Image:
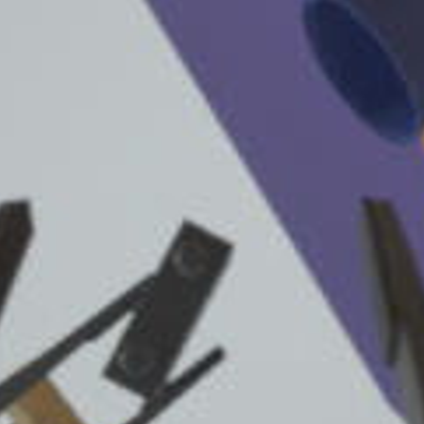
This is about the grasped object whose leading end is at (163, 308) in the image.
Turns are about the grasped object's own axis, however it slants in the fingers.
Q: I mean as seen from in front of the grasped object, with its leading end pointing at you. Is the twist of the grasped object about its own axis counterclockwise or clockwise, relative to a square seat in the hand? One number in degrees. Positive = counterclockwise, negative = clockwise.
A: 24
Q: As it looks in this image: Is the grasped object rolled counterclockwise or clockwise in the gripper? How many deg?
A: 24 degrees counterclockwise
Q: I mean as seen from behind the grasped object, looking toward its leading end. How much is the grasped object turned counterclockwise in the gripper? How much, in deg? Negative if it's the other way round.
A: -24
